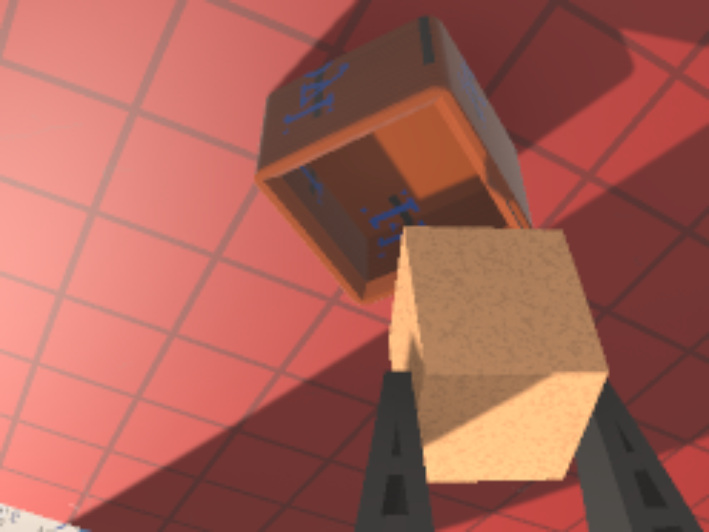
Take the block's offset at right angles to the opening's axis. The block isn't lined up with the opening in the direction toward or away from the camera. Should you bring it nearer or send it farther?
Nearer
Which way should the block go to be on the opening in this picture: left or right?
left
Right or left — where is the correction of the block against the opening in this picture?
Left
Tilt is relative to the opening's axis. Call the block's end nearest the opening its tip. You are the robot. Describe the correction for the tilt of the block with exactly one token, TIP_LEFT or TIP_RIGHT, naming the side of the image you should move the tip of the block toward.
TIP_RIGHT
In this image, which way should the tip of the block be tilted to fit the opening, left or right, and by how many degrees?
Right, 4 degrees
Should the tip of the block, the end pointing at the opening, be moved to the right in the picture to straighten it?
Yes
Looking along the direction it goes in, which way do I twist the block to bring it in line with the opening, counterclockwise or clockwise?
Twist it 34° counterclockwise.
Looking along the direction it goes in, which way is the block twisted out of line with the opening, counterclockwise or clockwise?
It's twisted 34° clockwise out of line.
